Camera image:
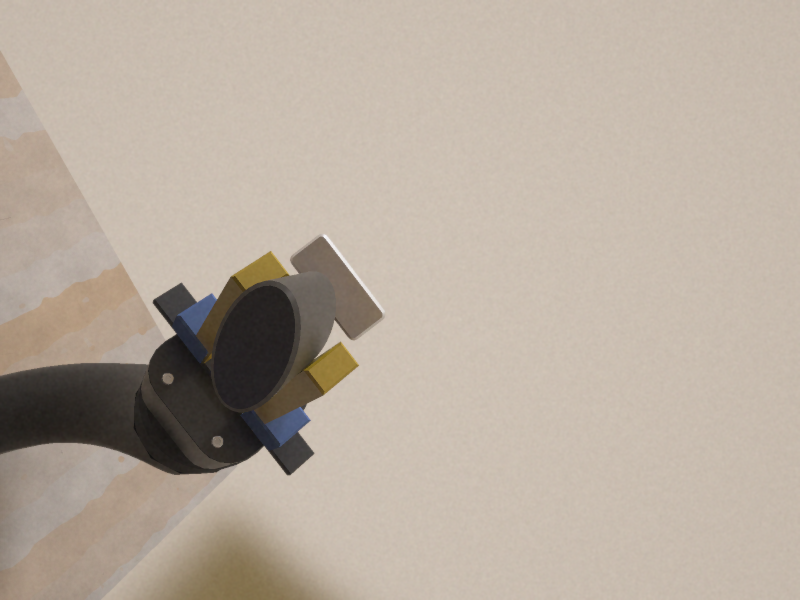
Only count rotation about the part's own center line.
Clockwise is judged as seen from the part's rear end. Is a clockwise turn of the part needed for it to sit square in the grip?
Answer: No
